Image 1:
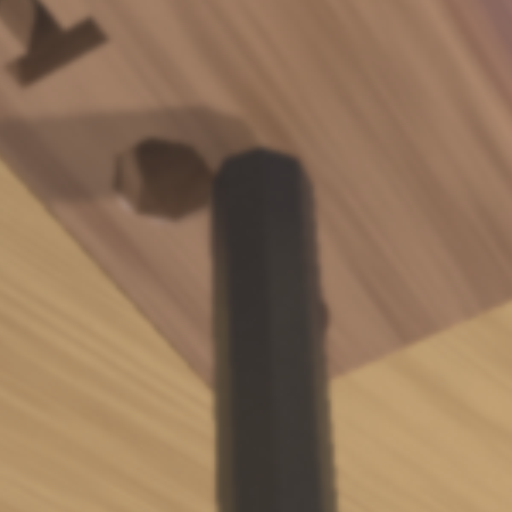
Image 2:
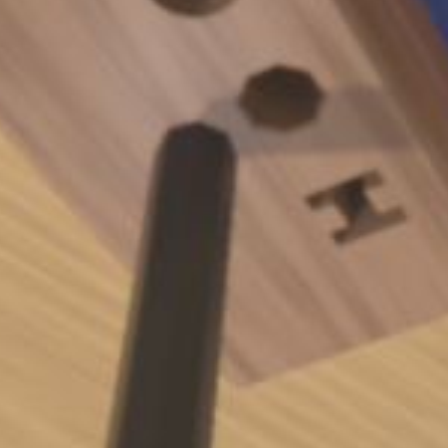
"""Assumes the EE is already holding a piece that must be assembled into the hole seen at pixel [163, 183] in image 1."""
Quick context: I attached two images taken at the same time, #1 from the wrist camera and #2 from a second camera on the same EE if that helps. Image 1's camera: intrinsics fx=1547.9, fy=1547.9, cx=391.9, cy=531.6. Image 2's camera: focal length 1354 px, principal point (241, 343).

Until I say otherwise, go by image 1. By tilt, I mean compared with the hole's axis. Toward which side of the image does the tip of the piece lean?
Left
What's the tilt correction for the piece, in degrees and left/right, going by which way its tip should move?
3.9° right
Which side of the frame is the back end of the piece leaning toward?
Right
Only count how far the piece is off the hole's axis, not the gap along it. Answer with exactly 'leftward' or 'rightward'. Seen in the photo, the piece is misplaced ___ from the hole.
rightward
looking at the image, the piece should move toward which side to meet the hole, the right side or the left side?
the left side
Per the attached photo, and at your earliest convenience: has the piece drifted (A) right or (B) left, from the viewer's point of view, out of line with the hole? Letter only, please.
A
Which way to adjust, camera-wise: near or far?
Far.
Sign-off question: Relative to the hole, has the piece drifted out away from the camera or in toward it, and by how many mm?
In toward the camera, 4.5 mm
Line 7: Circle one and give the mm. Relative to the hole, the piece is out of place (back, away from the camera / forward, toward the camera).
Forward, toward the camera, 4.5 mm
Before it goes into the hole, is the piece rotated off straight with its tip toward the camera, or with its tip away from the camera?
It's rotated with its tip toward the camera.
